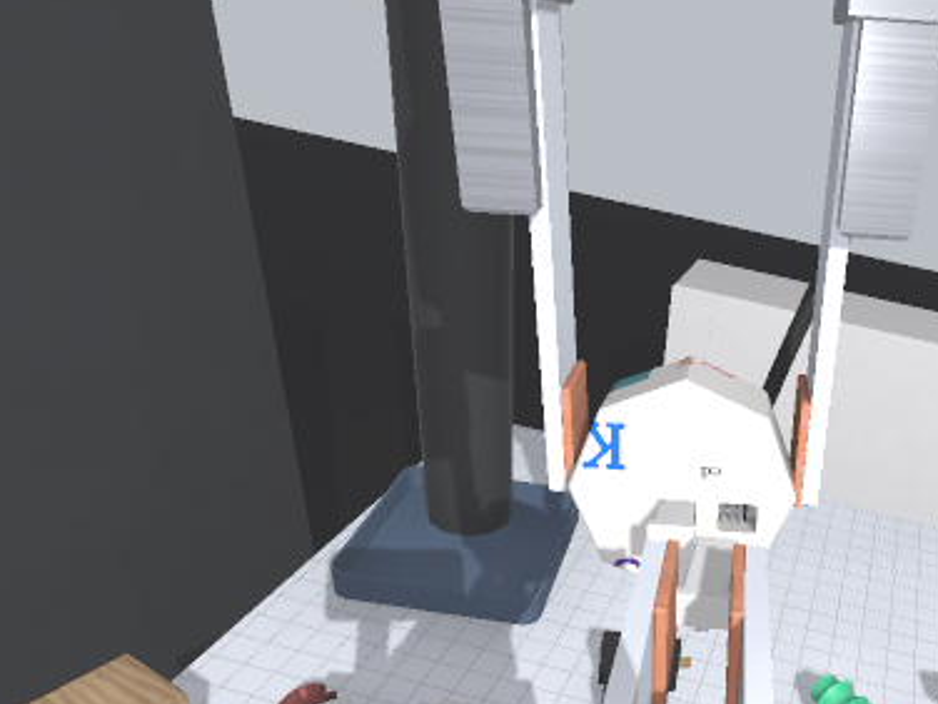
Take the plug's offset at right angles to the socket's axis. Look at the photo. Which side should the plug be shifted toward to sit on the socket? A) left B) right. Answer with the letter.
B
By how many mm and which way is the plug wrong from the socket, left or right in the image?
4.0 mm left
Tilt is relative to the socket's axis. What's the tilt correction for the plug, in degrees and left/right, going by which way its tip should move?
5° left
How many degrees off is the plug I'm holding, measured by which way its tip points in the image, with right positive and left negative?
5°
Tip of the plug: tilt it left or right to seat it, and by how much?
Left by 5°
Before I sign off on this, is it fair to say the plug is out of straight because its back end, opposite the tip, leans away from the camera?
Yes
